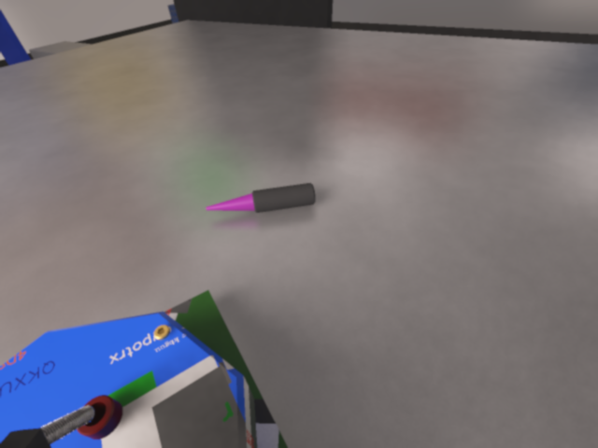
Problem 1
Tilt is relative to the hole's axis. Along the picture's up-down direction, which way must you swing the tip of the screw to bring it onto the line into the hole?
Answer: Downward

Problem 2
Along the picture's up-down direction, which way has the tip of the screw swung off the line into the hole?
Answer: Upward

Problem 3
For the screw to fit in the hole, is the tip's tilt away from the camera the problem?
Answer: Yes

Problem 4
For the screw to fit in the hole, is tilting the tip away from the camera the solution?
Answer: No

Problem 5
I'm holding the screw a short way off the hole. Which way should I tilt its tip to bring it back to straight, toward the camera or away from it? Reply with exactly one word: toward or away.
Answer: toward

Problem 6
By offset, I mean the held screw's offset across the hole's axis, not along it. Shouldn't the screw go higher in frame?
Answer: Yes

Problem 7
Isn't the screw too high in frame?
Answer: No
